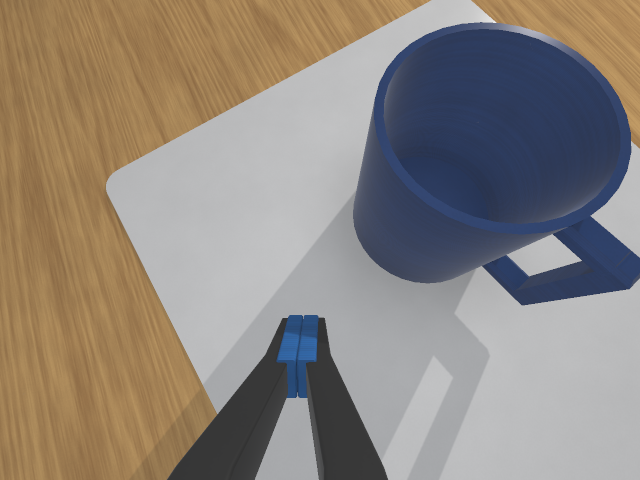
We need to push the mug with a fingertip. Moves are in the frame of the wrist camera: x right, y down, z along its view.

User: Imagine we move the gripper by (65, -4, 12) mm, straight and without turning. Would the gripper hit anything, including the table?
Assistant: No

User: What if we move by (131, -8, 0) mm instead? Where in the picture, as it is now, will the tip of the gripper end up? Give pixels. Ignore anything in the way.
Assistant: (610, 312)

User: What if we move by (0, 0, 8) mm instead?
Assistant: (303, 325)

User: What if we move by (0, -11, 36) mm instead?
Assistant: (307, 291)

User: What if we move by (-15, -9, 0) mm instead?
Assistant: (268, 309)

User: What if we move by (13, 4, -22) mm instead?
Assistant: (337, 360)

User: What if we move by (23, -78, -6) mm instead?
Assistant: (358, 142)

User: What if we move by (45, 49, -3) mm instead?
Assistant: (410, 450)
